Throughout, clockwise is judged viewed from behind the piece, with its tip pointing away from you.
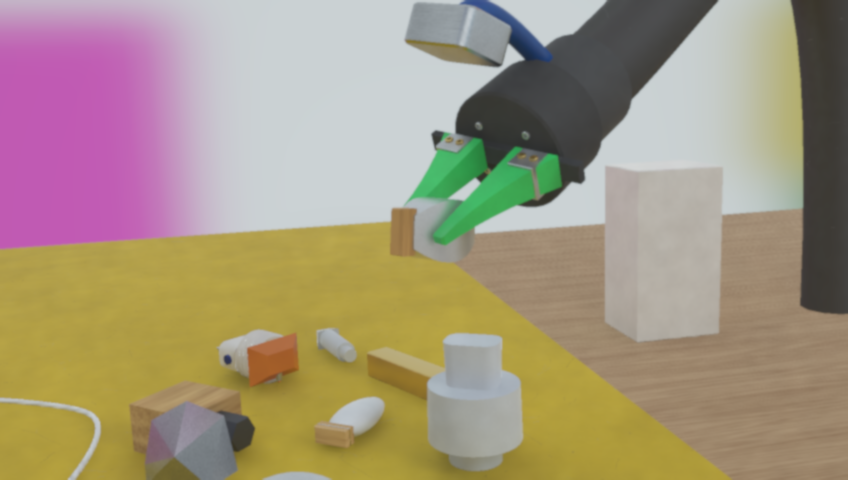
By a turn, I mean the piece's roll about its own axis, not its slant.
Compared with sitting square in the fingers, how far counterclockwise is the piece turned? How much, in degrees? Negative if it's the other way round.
-8.8
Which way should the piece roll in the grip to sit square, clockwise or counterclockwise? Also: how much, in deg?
counterclockwise, 8.8 degrees
